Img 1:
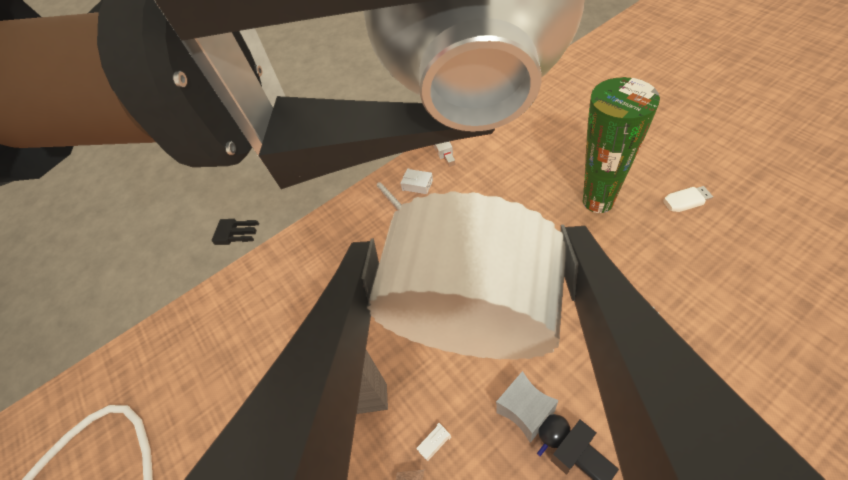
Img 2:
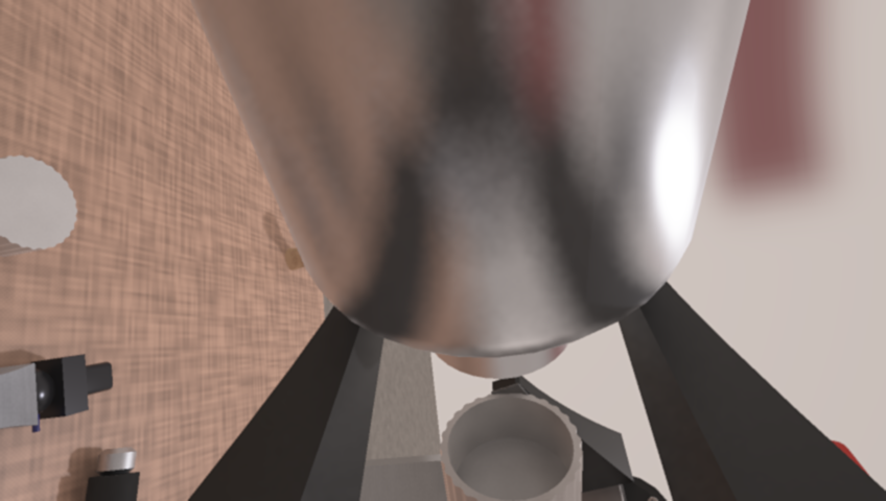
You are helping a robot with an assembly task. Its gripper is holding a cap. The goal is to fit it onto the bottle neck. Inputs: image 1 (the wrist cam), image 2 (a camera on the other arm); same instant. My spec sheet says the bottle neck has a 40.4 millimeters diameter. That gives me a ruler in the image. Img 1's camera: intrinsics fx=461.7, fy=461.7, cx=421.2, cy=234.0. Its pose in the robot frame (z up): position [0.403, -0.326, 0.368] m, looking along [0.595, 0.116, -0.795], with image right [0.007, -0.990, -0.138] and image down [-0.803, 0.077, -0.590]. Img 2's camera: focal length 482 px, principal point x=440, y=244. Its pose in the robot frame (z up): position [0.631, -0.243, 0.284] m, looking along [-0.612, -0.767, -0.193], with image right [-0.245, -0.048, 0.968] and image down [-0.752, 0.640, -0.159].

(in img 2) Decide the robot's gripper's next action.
Swing the cap's back end 13 deg away from the camera, pivoting on its leading end. Move the cap 5.3 mm away from the camera. Then push it straight on.
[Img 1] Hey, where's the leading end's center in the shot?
x=475, y=241
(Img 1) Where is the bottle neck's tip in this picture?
x=480, y=90
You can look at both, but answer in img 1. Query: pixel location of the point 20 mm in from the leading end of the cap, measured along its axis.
x=463, y=310
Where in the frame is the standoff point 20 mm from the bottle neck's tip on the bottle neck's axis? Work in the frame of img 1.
x=484, y=136
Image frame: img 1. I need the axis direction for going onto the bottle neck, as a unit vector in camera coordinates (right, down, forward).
[-0.01, -0.86, 0.51]
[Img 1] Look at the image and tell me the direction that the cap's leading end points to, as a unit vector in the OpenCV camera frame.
[0.21, -0.86, 0.46]
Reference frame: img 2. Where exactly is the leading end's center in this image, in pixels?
x=509, y=443
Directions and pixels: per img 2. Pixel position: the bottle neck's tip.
x=497, y=316
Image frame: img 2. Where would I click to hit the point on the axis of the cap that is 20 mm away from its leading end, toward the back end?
x=512, y=482
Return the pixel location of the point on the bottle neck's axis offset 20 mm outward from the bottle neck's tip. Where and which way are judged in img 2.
x=502, y=362
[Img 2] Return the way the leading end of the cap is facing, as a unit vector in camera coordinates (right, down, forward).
[-0.11, -0.89, -0.45]
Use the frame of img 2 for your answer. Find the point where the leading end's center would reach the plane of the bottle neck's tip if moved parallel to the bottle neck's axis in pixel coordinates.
x=498, y=331
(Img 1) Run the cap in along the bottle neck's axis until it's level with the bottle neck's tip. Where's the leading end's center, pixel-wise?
x=464, y=92
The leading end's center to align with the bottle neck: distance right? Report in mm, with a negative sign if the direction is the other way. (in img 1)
5.3
